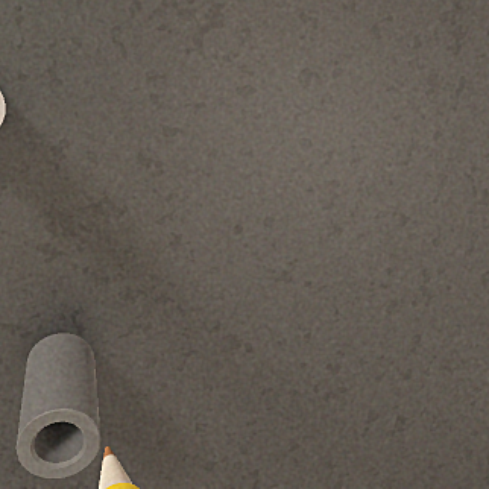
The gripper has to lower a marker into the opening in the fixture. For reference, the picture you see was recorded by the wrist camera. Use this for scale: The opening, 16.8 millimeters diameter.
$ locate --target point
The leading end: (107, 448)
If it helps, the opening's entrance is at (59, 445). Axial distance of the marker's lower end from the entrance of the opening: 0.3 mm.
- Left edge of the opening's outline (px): (33, 448)
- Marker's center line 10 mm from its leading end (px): (111, 472)
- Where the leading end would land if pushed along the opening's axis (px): (107, 447)
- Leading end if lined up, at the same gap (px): (59, 446)
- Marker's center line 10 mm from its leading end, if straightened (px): (110, 477)
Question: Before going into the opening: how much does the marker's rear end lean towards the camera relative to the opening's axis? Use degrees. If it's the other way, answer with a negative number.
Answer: 10.3
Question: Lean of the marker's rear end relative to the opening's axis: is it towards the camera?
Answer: Yes
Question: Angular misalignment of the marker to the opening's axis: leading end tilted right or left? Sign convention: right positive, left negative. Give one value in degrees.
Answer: -3.4
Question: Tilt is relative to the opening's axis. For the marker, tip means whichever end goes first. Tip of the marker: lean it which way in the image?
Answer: Right
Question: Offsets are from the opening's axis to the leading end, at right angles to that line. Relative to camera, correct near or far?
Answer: Near
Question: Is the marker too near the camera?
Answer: No
